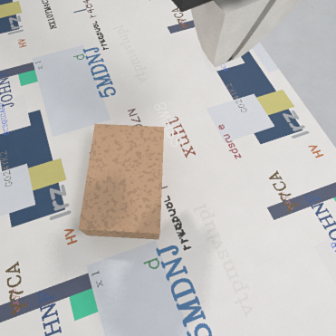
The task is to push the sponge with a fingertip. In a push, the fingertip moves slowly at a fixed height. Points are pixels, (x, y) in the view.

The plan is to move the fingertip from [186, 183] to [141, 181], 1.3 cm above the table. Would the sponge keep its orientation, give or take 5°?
Yes
